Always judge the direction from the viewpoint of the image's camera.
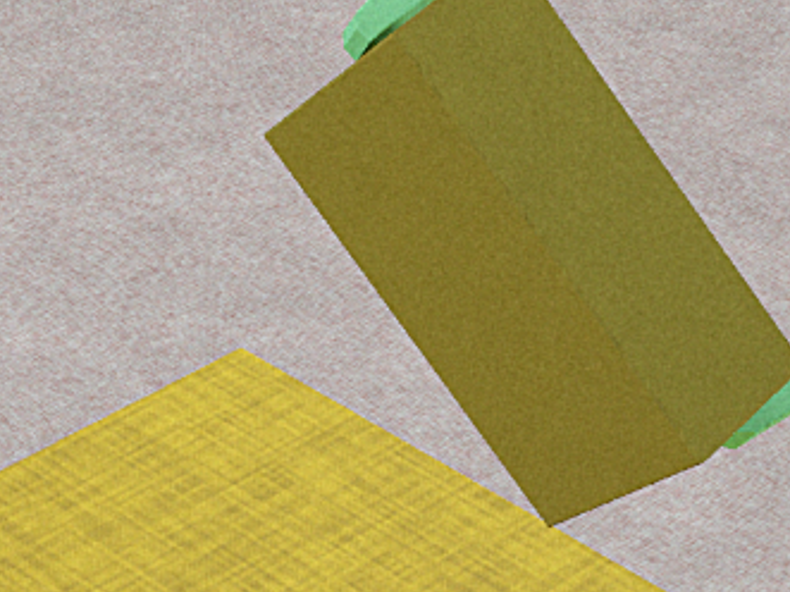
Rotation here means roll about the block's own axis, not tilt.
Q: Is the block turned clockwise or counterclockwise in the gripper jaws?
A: clockwise
